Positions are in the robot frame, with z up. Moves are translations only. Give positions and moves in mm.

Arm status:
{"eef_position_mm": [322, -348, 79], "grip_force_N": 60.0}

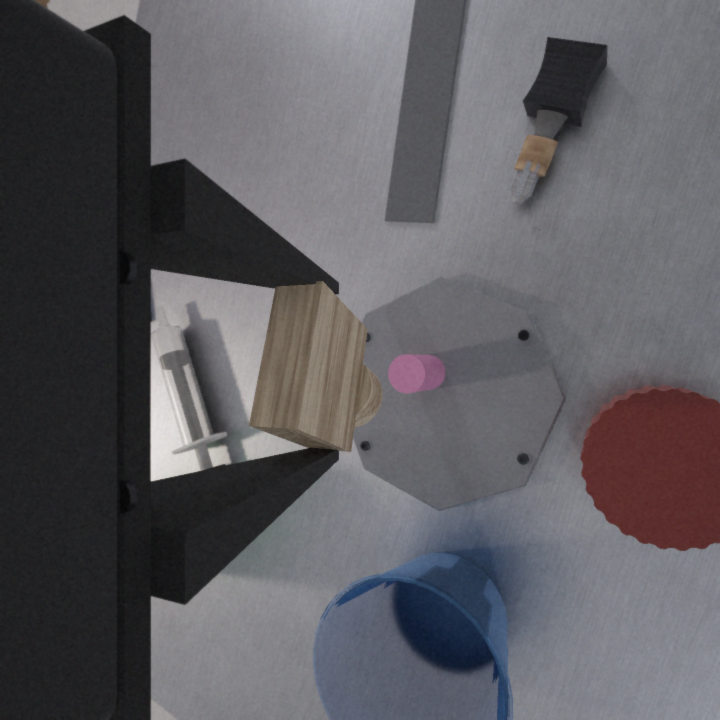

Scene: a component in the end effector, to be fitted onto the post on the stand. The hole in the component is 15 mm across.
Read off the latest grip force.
60.0 N
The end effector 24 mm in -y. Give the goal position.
[322, -372, 79]
